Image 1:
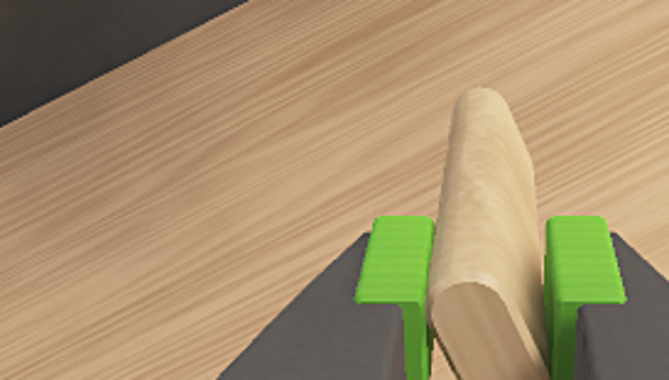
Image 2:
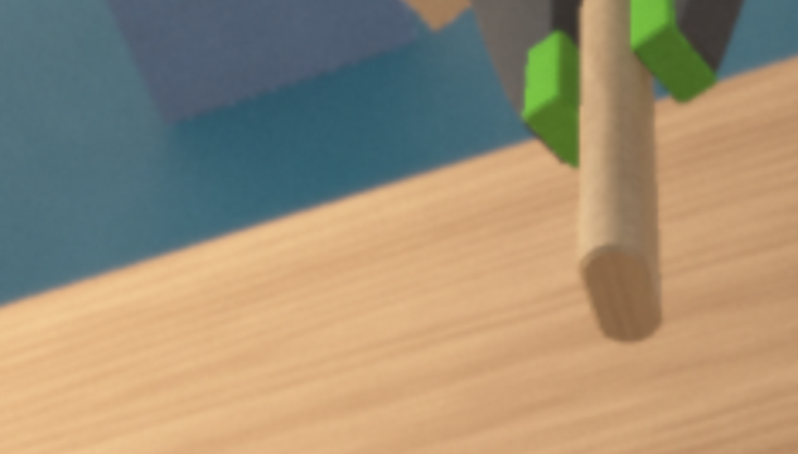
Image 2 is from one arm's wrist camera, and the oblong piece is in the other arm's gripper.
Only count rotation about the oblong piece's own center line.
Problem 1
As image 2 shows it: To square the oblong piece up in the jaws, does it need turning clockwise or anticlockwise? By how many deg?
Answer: anticlockwise, 23.0°
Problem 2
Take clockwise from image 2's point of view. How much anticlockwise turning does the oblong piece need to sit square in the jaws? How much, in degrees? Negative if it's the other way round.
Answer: 23.0
